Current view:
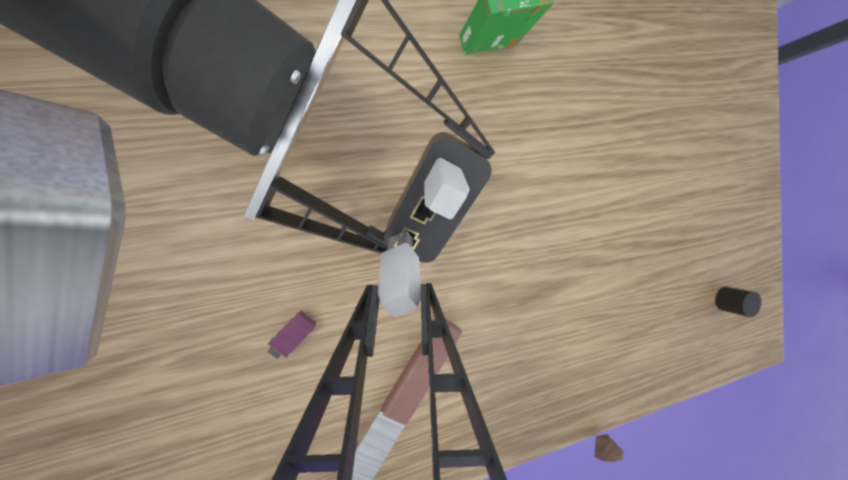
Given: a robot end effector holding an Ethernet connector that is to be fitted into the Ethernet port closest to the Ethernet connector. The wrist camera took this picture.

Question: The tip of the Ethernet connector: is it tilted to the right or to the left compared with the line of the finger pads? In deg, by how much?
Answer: left, 2°
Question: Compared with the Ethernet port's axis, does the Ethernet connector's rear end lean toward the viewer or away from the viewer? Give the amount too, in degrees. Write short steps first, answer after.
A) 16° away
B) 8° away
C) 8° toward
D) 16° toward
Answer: If it were straight, the Ethernet connector would be seen about 31° from end-on
It's seen about 39° from end-on
Its rear end leans 39 - 31 = 8° away from the viewer, so its tip points toward the viewer
=> B
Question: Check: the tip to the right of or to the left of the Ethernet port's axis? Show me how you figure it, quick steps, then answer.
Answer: Tip at (400, 238), Ethernet port at (406, 240)
Gap along the axis ≈ 2.4 mm
Pushed straight in, it lands at (400, 236)
Its miss has a component of 6.0 px to the left
Scale that way ≈ 1.74 px/mm
Offset = 6.0 / 1.74 = 3.4 mm
=> left
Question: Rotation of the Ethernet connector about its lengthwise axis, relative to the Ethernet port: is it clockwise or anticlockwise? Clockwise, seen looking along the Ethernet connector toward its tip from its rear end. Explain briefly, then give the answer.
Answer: Across its tip, its midline runs from (391, 242) to (409, 234)
Matched to the Ethernet port, that would run from (396, 245) to (404, 230)
So it's rolled about 35° clockwise
=> clockwise
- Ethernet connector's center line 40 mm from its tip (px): (399, 293)
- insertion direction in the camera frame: [-0.01, -0.51, 0.86]
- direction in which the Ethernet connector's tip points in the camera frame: [-0.06, -0.64, 0.77]
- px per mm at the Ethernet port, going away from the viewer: 1.5
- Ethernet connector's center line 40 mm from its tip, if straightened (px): (394, 283)
